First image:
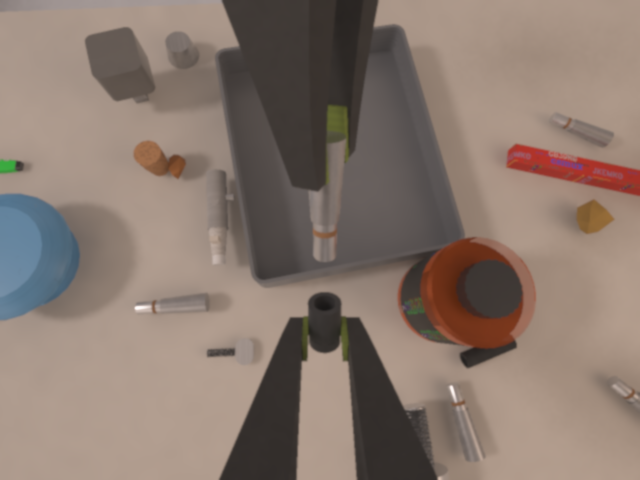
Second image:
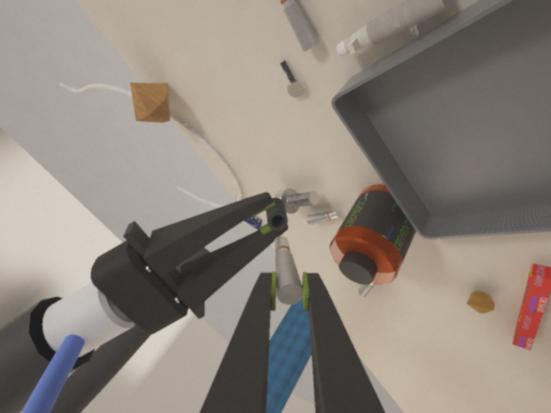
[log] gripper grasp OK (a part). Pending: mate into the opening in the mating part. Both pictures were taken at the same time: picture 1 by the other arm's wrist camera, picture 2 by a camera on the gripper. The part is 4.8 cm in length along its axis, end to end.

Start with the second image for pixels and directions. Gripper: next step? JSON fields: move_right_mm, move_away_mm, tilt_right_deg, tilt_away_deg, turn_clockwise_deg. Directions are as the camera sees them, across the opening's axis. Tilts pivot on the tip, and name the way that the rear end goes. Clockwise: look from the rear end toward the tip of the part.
{"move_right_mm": 0.1, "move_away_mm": -0.2, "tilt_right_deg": 0, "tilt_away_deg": 0, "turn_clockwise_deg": 0}
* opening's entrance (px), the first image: (324, 303)
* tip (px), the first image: (325, 255)
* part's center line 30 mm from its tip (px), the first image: (325, 187)
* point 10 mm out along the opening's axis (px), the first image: (324, 285)
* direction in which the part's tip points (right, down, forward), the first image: [0.01, 0.84, 0.55]
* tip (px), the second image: (281, 241)
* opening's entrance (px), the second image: (277, 221)
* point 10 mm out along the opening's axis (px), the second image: (278, 228)
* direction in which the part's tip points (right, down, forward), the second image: [-0.08, -0.46, 0.88]
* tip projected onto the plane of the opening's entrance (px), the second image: (277, 221)
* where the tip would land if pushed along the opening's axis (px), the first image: (325, 303)
